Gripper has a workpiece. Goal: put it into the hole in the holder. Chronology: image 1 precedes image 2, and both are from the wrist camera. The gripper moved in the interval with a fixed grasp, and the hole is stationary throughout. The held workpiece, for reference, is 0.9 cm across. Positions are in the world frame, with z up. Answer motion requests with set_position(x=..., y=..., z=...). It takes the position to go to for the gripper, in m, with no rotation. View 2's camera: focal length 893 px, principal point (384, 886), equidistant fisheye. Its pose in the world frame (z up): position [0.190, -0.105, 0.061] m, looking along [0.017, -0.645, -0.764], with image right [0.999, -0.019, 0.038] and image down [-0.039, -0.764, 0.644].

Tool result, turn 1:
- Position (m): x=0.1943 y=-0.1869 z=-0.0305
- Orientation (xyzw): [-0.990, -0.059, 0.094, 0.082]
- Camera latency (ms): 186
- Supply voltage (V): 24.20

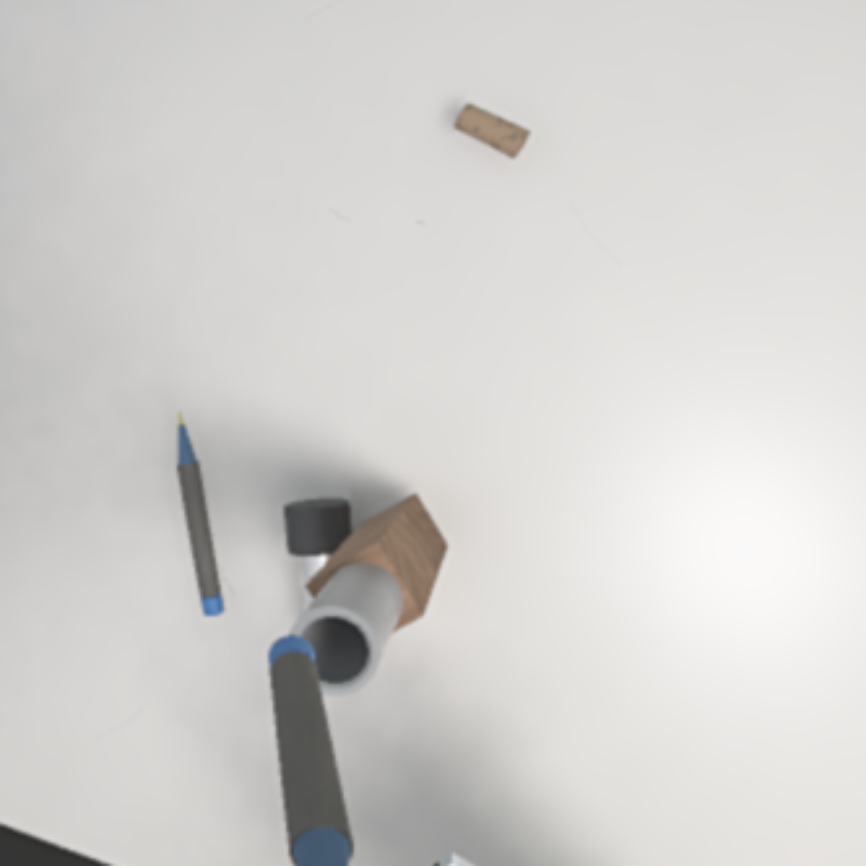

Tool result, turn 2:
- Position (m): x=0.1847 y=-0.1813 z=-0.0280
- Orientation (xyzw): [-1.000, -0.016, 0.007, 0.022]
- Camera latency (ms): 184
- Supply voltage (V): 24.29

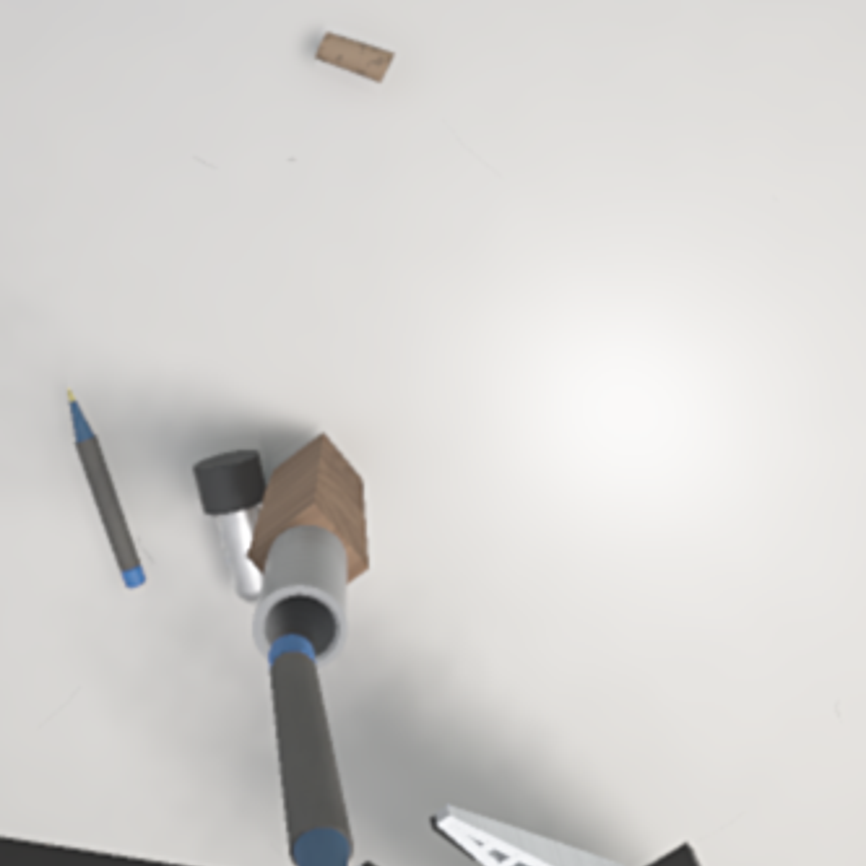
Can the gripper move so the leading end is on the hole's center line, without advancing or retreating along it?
set_position(x=0.1847, y=-0.1889, z=-0.0280)
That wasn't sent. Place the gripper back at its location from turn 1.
set_position(x=0.1943, y=-0.1869, z=-0.0305)
